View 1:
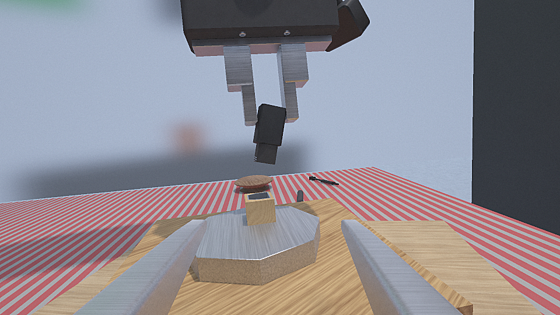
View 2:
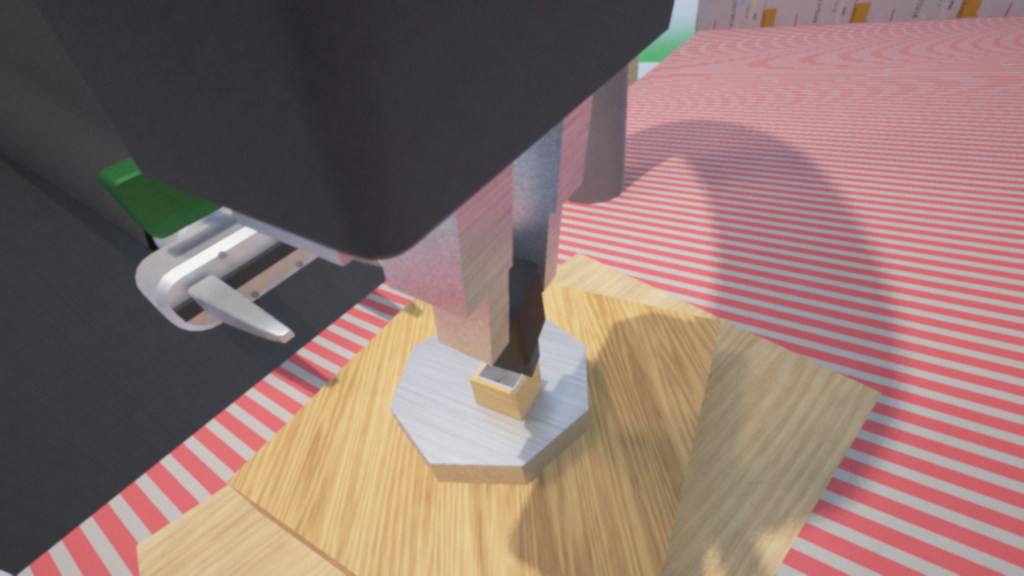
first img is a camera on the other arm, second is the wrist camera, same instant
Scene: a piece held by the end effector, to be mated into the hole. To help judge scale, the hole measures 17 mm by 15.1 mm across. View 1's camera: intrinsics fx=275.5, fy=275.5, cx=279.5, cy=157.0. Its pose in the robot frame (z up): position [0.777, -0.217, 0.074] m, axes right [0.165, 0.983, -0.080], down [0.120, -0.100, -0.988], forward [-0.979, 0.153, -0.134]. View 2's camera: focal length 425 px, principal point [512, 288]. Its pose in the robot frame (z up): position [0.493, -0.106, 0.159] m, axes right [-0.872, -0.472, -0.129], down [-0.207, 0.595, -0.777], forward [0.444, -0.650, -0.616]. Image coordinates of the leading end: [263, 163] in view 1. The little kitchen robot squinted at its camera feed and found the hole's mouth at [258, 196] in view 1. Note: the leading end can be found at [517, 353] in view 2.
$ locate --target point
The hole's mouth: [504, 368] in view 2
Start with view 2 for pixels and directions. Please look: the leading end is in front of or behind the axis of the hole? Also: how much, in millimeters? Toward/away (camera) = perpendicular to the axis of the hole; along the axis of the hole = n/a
in front, 14.5 mm
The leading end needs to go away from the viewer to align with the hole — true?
yes
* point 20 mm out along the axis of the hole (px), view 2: [497, 336]
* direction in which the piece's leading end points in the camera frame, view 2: [0.13, 0.57, 0.81]
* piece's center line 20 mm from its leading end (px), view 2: [510, 327]
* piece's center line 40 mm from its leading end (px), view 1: [271, 114]
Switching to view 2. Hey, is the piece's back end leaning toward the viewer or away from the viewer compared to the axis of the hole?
toward
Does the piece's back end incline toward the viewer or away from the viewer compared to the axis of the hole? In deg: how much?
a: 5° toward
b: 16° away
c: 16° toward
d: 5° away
c
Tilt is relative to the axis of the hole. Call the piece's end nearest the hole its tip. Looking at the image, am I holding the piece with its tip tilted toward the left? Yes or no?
No
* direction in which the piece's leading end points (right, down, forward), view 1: [-0.15, 0.99, -0.04]
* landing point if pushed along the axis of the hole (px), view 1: [266, 190]
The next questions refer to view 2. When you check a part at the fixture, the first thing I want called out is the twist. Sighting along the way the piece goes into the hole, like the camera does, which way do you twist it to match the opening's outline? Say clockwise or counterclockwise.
clockwise
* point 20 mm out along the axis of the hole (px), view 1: [256, 170]
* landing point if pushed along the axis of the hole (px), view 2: [524, 392]
